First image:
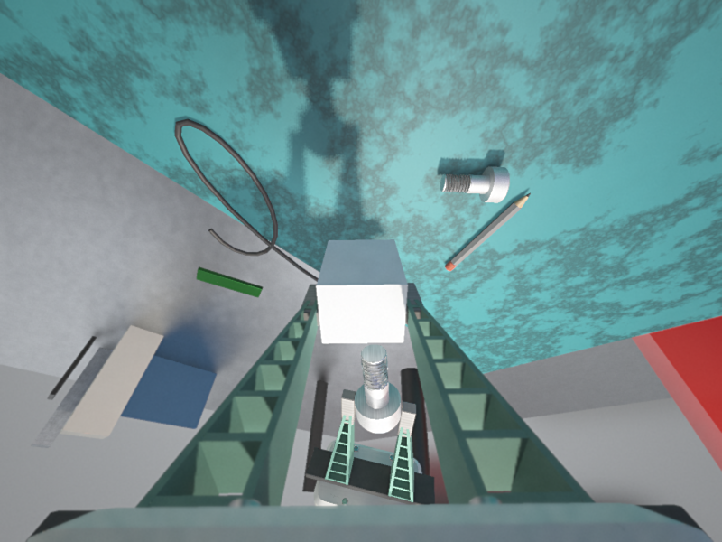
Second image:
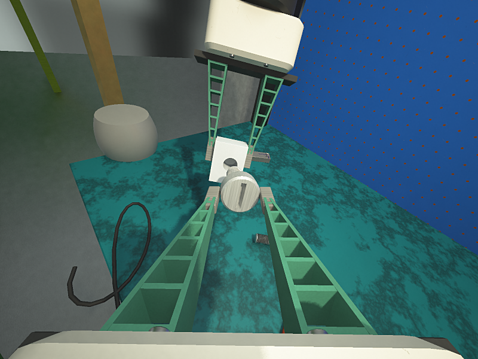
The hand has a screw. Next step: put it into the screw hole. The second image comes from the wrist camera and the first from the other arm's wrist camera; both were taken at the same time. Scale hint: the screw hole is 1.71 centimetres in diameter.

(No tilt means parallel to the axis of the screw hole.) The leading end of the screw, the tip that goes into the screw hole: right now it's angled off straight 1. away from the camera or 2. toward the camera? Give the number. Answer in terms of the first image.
1
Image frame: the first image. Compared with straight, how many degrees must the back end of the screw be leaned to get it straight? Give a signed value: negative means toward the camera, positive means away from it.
+3°
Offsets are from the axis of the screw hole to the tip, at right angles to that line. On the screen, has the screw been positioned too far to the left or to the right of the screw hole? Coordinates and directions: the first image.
It has been positioned too far to the right.
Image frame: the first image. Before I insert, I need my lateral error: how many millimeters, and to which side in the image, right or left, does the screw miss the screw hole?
3.6 mm, right
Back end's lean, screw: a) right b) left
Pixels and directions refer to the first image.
a
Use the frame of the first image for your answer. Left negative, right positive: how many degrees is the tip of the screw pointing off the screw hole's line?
-4°
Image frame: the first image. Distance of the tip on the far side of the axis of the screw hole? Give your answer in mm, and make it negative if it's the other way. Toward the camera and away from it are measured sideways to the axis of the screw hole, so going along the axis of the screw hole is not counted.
-1.3
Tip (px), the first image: (373, 352)
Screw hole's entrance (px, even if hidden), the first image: (367, 311)
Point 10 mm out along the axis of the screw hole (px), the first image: (367, 325)
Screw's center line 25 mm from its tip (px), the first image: (376, 382)
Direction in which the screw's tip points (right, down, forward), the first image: [-0.08, -0.90, -0.44]
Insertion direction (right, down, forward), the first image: [-0.01, -0.88, -0.48]
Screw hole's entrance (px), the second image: (230, 164)
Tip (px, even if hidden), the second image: (234, 173)
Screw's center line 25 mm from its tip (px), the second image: (236, 182)
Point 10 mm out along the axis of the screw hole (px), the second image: (230, 167)
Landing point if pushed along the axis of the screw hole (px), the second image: (233, 164)
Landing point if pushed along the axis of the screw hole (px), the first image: (374, 312)
